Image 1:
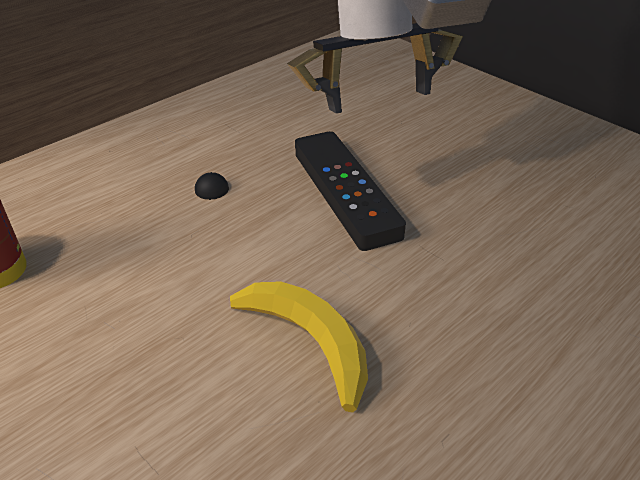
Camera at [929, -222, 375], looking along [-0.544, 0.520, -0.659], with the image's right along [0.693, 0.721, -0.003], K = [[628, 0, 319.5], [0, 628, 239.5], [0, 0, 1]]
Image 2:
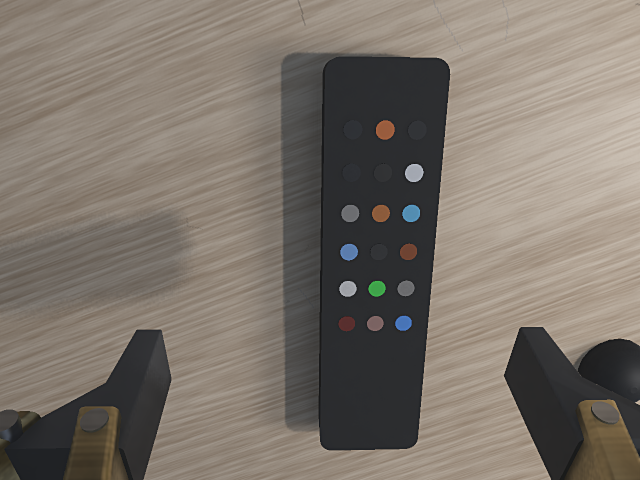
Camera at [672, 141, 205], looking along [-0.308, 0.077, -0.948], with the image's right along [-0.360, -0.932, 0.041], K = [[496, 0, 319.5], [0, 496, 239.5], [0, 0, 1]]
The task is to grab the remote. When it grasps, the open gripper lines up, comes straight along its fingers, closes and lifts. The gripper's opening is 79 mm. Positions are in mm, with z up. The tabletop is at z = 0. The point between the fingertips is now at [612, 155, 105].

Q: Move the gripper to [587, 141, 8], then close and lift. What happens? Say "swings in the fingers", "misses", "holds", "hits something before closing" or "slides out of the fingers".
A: holds

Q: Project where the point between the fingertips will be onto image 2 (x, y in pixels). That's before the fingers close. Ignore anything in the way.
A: [374, 270]
